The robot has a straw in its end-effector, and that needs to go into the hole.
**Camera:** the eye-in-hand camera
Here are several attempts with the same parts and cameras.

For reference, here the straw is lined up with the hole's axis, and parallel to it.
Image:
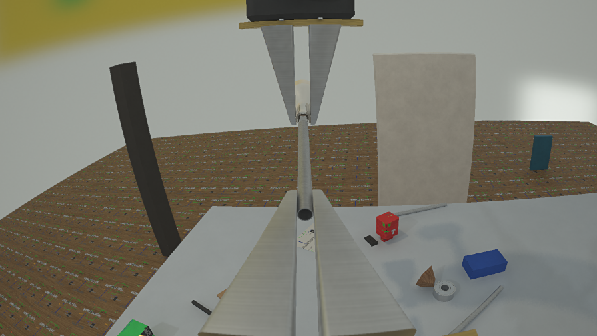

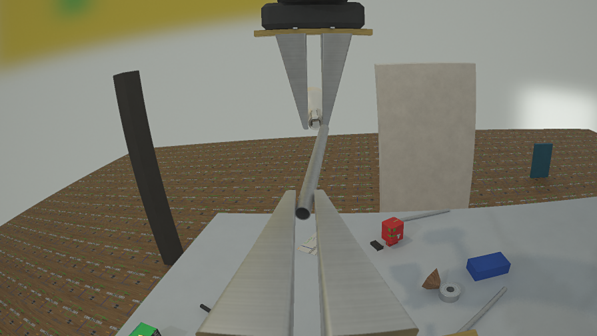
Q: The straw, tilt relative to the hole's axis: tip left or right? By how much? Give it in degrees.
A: 9° right

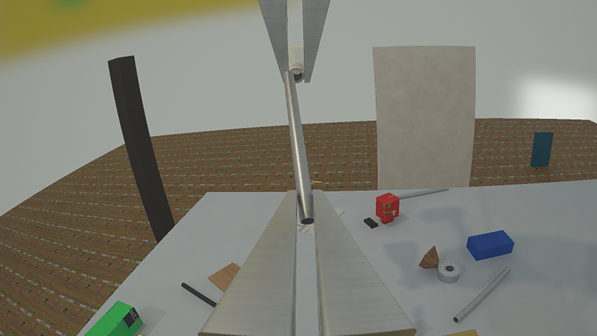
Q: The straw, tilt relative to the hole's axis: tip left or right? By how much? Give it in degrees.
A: 6° left

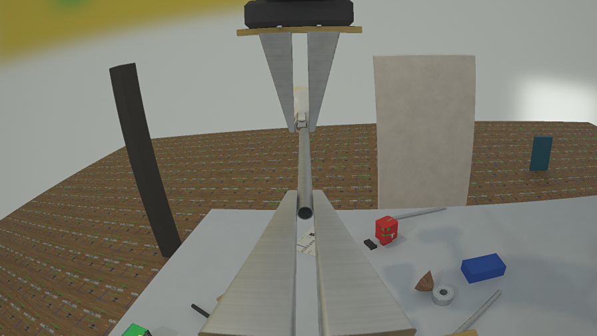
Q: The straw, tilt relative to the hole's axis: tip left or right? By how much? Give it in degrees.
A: 0°

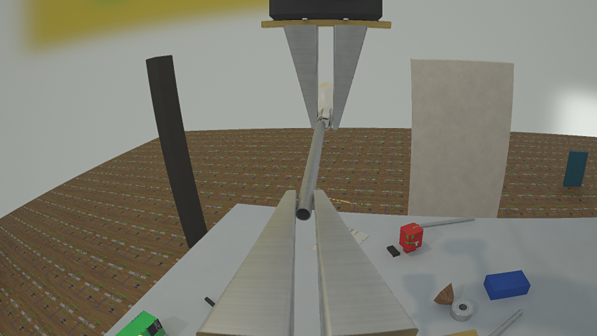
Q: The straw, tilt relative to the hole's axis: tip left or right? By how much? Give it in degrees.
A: 0°
